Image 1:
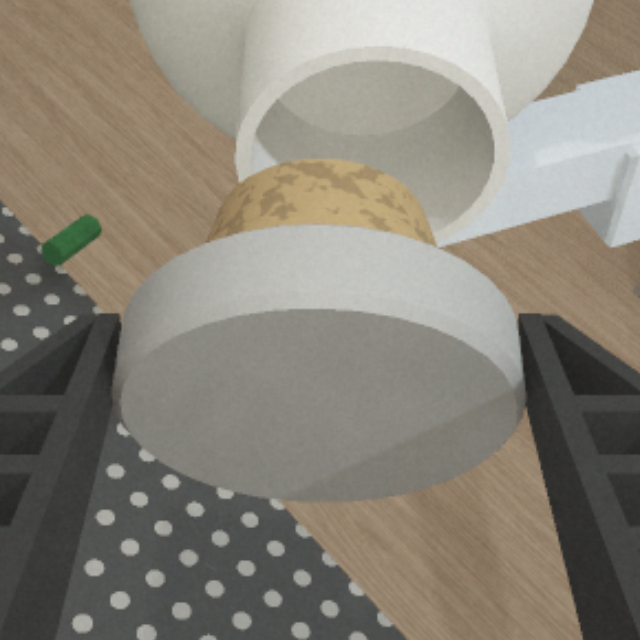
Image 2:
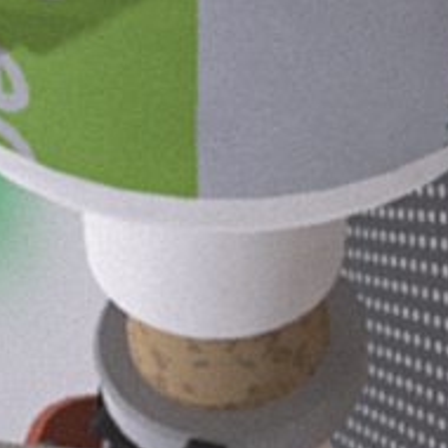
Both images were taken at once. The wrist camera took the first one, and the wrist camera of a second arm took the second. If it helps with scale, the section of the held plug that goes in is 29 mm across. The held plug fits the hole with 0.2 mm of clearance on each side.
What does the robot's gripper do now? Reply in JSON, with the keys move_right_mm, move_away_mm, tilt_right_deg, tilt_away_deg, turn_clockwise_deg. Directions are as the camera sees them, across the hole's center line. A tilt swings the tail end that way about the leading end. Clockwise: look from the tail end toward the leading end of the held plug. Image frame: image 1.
{"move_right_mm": 6.1, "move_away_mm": 0.0, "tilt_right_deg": 1, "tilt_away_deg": -6, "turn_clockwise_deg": 0}
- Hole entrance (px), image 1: (372, 163)
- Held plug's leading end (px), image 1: (321, 232)
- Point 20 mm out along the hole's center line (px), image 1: (378, 286)
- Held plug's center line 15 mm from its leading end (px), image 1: (319, 343)
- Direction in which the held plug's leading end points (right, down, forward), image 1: [0.02, -0.81, 0.58]
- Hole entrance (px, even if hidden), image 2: (215, 239)
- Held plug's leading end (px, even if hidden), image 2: (219, 264)
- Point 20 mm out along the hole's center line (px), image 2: (214, 335)
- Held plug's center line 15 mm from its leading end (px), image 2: (229, 330)
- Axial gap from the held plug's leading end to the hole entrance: 11.6 mm
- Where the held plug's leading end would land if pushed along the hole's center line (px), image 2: (220, 206)
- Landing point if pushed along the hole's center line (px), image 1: (321, 164)
